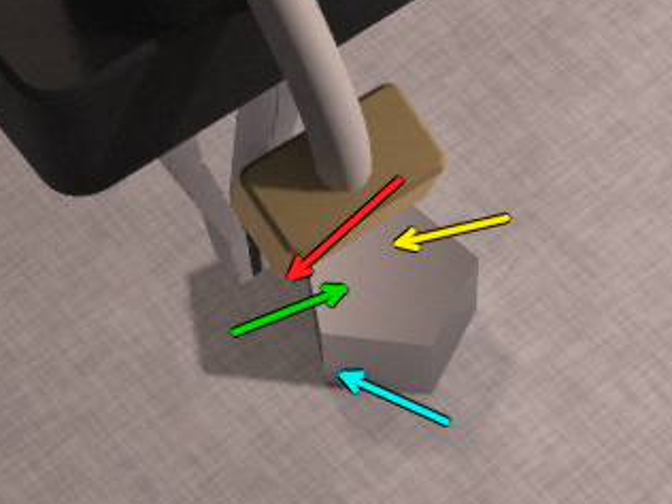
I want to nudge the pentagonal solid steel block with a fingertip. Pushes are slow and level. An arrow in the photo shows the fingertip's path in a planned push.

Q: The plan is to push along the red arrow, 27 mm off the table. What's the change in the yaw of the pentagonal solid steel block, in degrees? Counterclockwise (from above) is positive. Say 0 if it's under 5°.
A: 15
